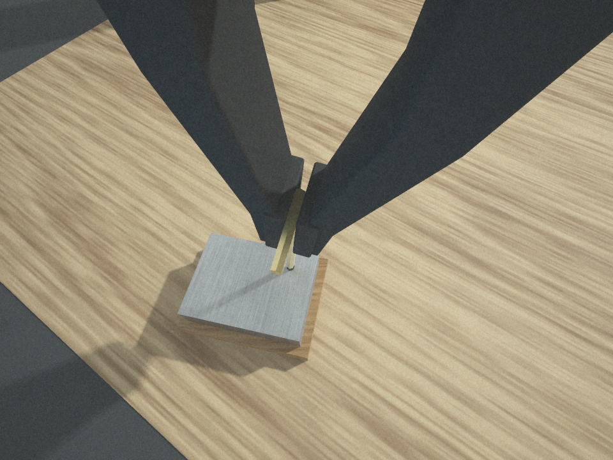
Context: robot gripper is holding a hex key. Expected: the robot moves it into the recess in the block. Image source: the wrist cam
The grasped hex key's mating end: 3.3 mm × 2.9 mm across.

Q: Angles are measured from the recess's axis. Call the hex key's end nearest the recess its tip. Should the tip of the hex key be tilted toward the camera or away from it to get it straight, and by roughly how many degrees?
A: Toward the camera, 7°

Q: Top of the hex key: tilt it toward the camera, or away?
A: Away

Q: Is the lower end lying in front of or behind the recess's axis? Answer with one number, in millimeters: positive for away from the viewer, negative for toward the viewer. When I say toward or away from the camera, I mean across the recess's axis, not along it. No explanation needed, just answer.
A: 0.0

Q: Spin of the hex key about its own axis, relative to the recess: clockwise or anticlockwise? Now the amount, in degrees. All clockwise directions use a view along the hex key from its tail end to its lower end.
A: Unclear from this view: probably between 18 degrees clockwise and 18 degrees anticlockwise. I'd look again from closer, or from another side.

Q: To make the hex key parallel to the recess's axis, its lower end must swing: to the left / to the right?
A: right

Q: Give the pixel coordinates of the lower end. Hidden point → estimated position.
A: x=290, y=265

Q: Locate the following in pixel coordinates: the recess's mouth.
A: x=290, y=267

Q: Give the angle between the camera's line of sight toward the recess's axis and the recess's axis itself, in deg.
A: 23 degrees

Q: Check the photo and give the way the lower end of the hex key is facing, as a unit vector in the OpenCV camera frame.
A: [-0.09, 0.38, 0.92]

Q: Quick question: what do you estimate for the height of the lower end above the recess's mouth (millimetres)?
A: 1.8 mm

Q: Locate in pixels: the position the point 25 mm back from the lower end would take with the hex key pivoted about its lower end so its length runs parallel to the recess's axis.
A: x=286, y=240

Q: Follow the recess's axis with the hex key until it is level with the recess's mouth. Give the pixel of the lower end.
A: x=290, y=267
